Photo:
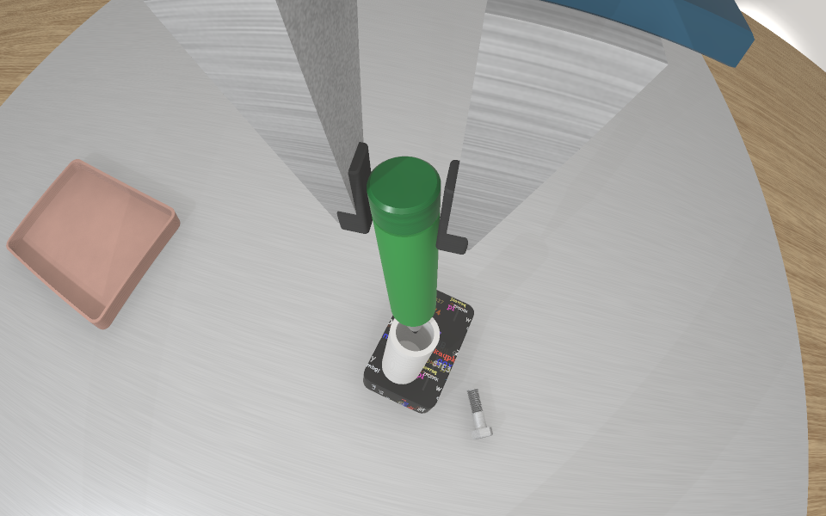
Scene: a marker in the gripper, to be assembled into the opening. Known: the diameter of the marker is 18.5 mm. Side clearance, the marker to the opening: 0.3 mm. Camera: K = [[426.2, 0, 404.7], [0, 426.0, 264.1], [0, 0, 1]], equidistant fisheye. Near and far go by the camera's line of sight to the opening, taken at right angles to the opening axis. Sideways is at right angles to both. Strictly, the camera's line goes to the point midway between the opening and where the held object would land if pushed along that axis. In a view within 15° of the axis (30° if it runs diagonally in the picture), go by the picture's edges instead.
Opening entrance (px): (415, 332)
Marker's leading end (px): (415, 331)
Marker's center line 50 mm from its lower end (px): (411, 288)
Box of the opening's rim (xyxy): [395, 314, 434, 351]
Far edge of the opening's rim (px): (421, 316)
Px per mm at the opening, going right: 2.0
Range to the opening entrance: 21.1 cm
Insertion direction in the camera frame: [-0.11, 0.47, 0.87]
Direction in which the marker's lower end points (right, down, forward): [0.05, 0.47, 0.88]
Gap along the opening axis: 5 mm
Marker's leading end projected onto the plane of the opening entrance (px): (414, 334)
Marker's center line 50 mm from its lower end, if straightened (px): (433, 287)

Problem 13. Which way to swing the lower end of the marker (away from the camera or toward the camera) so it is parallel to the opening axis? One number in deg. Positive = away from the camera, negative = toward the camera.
-4

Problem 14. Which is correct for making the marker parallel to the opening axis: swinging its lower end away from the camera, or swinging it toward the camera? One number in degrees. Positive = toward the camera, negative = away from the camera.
4

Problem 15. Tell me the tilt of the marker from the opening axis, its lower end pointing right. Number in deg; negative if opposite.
8

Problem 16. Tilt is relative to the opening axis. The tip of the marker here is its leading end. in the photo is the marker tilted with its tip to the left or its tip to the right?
right
